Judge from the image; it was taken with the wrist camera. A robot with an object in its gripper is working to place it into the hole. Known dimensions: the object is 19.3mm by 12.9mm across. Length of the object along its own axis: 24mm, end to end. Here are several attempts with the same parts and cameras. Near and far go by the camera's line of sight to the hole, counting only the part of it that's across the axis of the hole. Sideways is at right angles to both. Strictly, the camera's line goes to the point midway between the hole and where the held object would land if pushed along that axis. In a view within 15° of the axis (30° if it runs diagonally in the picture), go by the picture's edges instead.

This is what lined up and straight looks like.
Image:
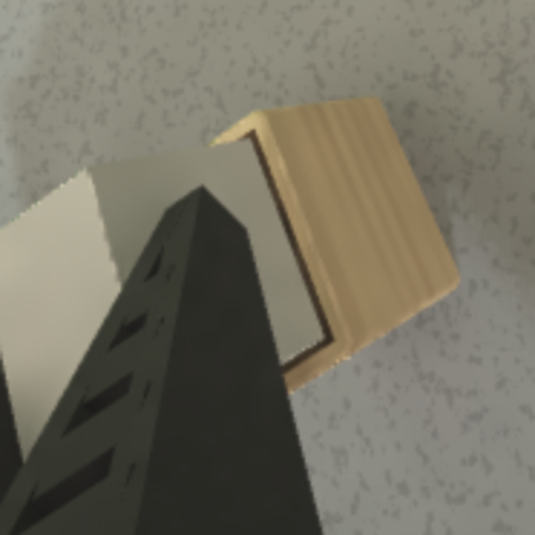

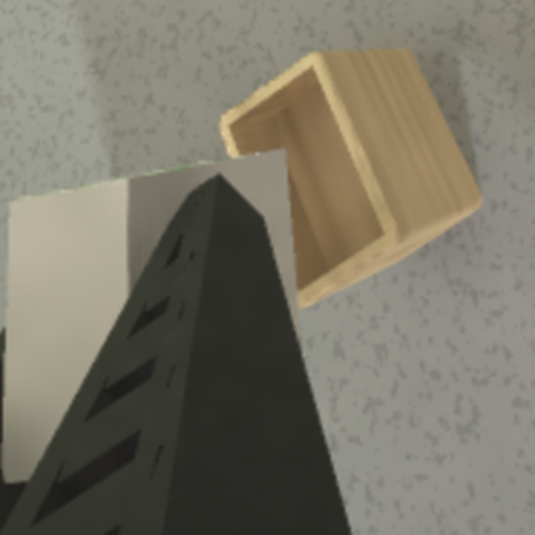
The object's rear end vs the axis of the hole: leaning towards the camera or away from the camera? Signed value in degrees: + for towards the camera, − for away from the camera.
0
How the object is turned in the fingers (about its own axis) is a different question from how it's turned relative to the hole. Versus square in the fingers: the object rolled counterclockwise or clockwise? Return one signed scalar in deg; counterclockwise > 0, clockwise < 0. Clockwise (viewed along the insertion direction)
-21
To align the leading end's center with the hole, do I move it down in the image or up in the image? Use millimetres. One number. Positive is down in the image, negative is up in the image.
-6
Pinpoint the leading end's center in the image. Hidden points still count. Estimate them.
[241, 262]

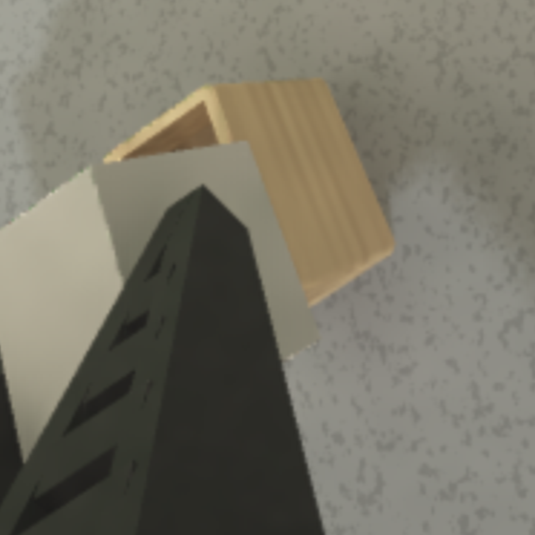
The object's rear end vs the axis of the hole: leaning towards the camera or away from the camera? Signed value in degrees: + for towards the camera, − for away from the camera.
0
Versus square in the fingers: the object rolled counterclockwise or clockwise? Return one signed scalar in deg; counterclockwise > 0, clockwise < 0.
0
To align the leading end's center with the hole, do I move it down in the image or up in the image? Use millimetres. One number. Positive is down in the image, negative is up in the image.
-5
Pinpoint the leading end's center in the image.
[234, 266]
